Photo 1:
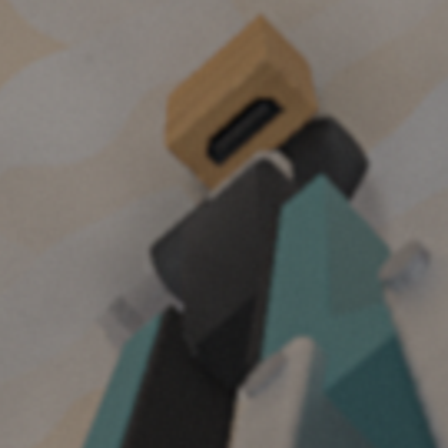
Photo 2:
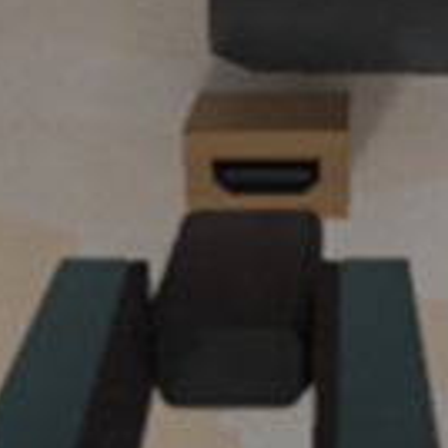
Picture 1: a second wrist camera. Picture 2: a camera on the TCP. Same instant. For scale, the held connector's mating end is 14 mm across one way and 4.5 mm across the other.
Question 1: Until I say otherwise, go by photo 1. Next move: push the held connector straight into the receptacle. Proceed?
Yes. It's lined up and straight, so push it straight in.
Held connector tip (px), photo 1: (243, 183)
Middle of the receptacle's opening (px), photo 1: (241, 128)
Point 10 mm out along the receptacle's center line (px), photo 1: (242, 154)
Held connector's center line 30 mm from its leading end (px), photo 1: (249, 286)
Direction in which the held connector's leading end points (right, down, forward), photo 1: [-0.10, -0.33, 0.94]
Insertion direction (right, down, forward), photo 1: [-0.10, -0.33, 0.94]
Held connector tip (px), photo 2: (257, 224)
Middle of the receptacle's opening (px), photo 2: (266, 176)
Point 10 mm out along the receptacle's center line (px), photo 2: (262, 199)
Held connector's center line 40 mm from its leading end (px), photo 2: (230, 360)
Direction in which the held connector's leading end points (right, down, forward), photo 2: [0.00, -0.40, 0.92]
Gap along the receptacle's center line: 19.9 mm
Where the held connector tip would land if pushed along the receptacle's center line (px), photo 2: (267, 176)
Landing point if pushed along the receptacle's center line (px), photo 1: (240, 129)
